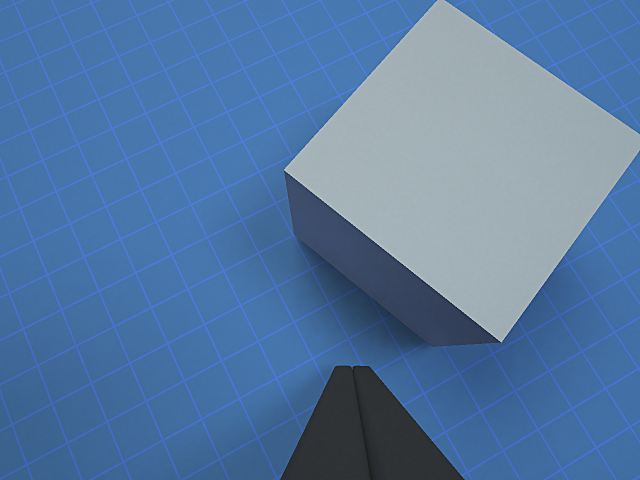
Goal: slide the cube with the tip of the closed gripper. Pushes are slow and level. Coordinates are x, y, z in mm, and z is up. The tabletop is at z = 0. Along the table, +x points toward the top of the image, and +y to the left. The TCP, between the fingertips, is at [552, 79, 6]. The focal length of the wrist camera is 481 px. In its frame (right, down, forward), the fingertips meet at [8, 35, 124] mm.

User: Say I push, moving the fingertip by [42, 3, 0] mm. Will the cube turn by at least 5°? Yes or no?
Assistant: Yes
